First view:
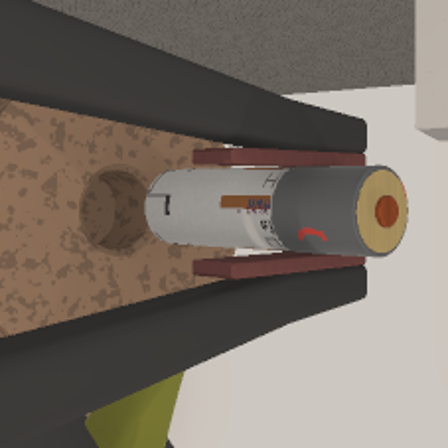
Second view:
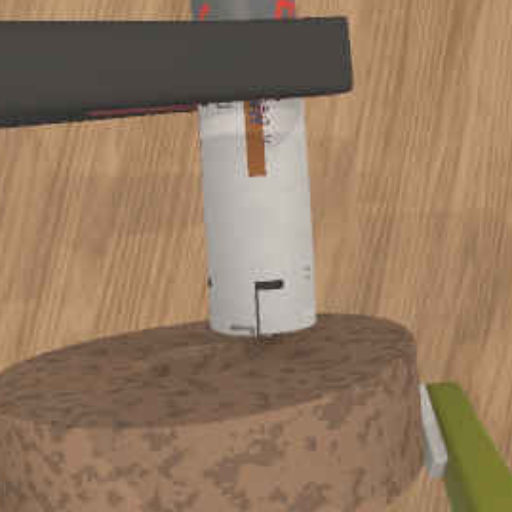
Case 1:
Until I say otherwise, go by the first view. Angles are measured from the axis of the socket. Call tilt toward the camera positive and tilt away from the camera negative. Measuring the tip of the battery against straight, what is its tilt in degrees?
+4°

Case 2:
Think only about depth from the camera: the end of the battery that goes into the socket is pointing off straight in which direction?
Toward the camera

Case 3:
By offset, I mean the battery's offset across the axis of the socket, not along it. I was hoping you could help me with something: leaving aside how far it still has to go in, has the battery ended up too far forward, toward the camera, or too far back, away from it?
back

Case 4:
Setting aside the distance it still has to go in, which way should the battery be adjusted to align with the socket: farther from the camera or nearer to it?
Nearer

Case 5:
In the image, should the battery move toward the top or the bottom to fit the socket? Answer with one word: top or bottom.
bottom

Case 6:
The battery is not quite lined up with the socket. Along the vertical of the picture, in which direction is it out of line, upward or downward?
Upward
